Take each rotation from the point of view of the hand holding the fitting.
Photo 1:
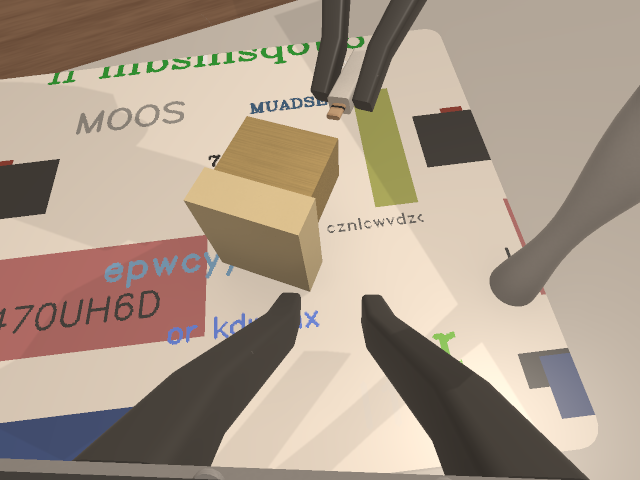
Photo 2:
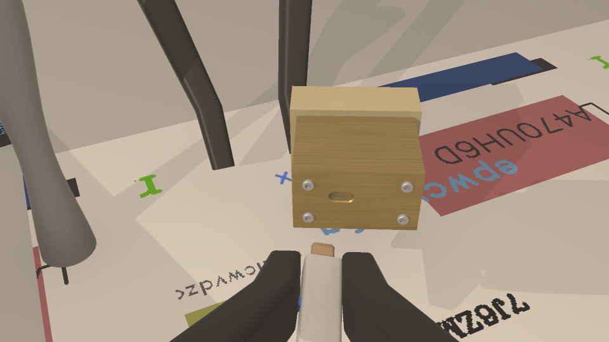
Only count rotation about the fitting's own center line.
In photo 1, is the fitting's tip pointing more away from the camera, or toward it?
Toward

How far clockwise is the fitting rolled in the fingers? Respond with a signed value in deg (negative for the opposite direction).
+8.6
